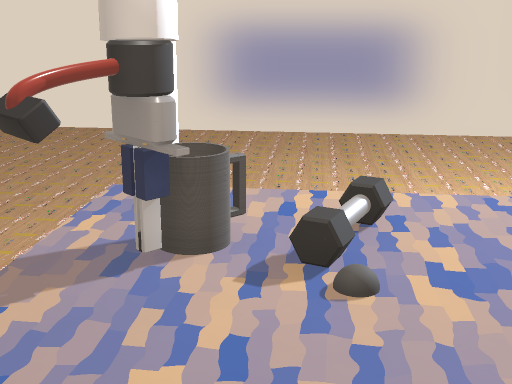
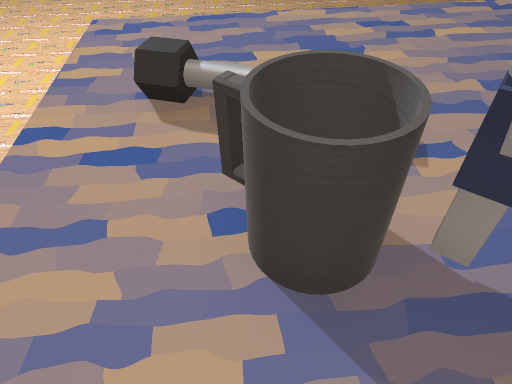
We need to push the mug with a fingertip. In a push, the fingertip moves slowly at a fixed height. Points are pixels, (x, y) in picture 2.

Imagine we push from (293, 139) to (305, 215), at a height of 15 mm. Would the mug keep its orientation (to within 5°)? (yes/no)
yes
